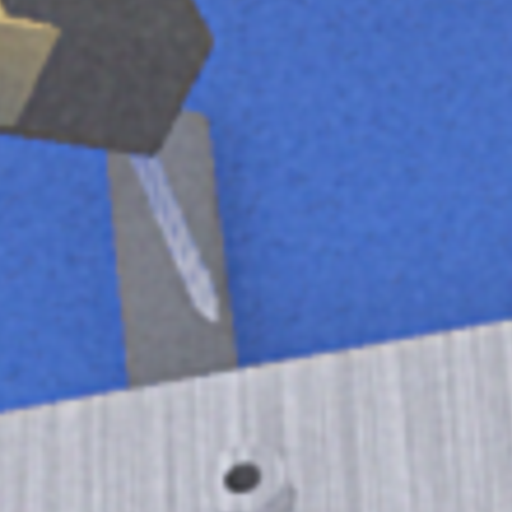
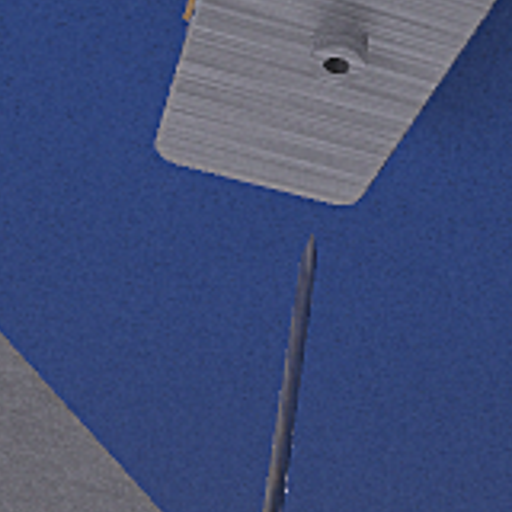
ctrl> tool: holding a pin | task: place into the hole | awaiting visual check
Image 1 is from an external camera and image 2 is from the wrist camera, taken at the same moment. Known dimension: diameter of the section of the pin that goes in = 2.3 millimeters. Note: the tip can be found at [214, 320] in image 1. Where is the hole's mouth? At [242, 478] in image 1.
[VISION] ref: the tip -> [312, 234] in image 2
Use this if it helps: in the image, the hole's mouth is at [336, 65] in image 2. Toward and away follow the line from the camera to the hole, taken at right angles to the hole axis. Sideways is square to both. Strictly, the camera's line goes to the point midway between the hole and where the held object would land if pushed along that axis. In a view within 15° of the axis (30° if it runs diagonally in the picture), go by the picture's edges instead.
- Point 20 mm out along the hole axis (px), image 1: [196, 375]
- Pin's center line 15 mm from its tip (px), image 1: [177, 234]
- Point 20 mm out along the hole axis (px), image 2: [321, 174]
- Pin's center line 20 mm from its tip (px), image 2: [292, 375]
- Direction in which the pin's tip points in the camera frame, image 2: [0.10, -0.75, 0.65]
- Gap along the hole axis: 27.7 mm
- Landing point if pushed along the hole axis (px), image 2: [334, 80]
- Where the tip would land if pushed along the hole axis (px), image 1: [276, 465]
